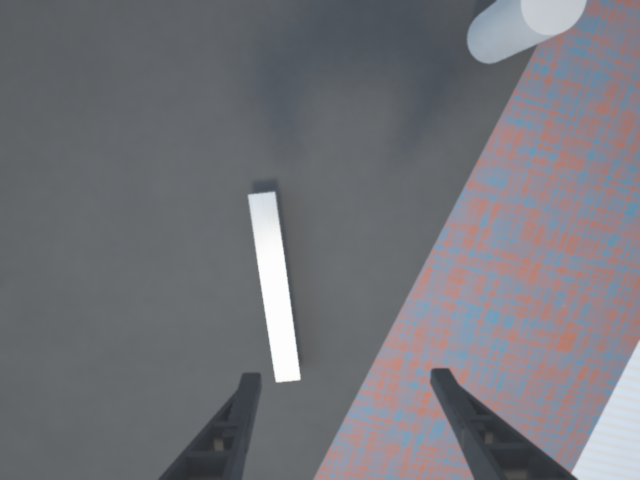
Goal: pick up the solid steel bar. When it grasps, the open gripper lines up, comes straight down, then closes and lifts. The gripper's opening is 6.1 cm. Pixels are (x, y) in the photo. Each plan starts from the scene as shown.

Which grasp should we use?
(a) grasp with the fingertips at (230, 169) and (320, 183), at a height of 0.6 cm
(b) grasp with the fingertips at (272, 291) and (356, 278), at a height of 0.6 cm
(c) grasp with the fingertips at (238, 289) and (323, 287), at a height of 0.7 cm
(c)

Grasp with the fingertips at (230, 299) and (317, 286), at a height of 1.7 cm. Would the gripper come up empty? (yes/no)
yes

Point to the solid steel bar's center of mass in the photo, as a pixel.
(276, 289)

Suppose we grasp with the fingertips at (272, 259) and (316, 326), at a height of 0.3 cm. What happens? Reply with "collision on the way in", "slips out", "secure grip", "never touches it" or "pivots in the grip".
collision on the way in

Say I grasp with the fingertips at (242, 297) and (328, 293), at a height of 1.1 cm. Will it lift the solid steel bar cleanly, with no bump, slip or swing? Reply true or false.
true

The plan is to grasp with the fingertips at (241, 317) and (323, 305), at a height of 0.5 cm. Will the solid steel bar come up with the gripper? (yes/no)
yes
